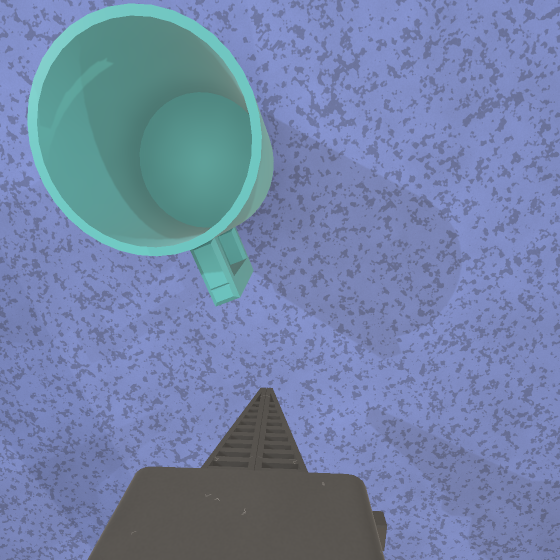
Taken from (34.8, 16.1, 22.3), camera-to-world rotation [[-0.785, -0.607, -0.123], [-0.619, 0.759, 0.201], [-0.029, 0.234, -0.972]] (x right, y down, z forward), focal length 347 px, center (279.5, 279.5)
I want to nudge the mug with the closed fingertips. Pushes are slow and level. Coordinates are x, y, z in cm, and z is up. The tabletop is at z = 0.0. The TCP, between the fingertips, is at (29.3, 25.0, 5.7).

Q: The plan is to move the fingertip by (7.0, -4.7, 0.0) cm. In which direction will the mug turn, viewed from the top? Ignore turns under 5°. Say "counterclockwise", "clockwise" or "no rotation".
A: no rotation

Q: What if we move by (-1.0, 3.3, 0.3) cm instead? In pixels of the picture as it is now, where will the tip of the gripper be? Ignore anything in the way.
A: (243, 450)

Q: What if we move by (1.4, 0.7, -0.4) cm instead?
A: (238, 385)

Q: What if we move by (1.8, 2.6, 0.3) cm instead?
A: (209, 414)

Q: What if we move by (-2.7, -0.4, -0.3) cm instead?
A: (310, 416)

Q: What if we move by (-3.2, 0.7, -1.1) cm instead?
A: (303, 424)

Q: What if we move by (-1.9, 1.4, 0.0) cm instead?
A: (278, 433)

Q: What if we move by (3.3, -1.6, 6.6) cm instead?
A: (204, 418)

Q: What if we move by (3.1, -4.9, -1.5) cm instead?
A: (278, 284)
